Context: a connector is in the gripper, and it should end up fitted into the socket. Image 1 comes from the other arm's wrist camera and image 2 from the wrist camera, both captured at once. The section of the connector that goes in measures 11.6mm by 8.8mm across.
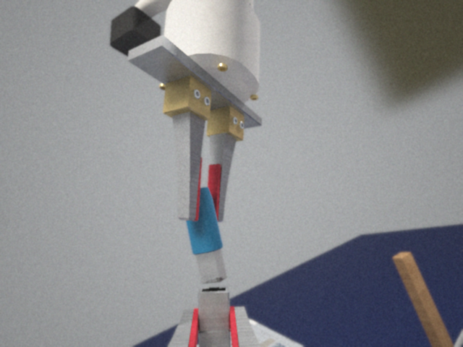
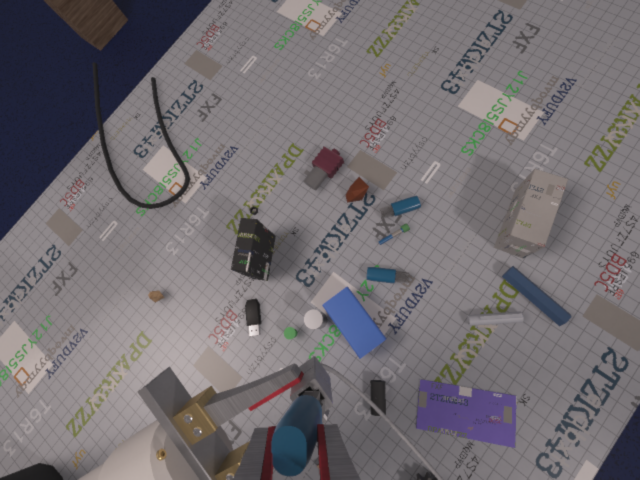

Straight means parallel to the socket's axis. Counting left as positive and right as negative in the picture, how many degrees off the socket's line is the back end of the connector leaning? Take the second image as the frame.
9°

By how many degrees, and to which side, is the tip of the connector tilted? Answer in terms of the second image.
9° to the right

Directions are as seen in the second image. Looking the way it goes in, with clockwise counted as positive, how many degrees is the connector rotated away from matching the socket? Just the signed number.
+34

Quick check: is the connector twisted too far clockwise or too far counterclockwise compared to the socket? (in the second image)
clockwise

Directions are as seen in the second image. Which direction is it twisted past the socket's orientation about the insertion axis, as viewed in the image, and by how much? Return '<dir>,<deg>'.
clockwise,34

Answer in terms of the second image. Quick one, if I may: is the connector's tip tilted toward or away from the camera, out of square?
Away

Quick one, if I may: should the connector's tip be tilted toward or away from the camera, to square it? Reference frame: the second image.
Toward

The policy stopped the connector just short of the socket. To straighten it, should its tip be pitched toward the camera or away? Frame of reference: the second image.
Its tip should be pitched toward the camera.
